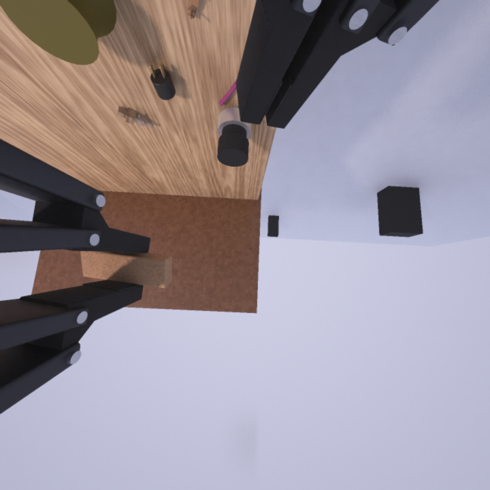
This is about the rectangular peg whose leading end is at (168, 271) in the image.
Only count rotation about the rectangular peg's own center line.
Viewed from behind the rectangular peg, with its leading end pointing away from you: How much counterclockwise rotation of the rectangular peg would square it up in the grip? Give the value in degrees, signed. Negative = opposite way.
17

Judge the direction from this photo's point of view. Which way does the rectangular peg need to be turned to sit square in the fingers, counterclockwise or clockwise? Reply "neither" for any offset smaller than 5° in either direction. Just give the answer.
clockwise

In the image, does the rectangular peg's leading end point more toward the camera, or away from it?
toward

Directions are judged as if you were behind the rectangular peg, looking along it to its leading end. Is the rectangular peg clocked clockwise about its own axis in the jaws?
yes
